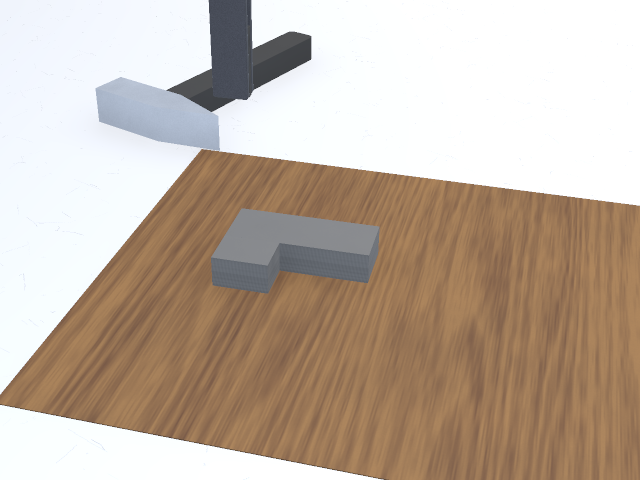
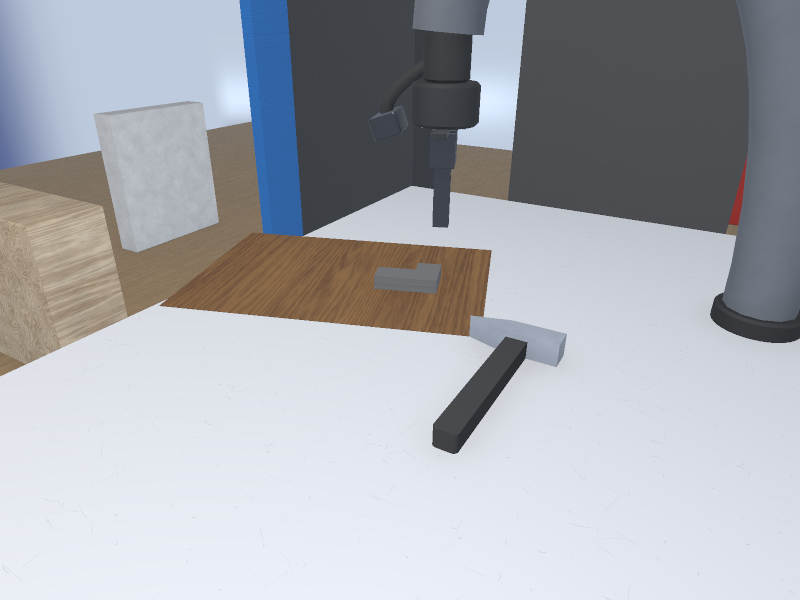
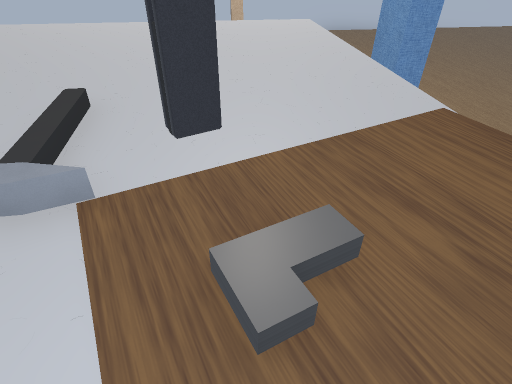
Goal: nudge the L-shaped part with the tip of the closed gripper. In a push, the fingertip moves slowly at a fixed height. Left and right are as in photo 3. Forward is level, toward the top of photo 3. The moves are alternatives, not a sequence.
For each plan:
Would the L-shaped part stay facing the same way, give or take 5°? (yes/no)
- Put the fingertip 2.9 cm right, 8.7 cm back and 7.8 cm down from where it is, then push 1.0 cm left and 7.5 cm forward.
no
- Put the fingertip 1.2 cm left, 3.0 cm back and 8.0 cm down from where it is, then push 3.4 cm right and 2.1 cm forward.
yes
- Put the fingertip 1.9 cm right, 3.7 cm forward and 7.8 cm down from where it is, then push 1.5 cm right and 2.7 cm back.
yes
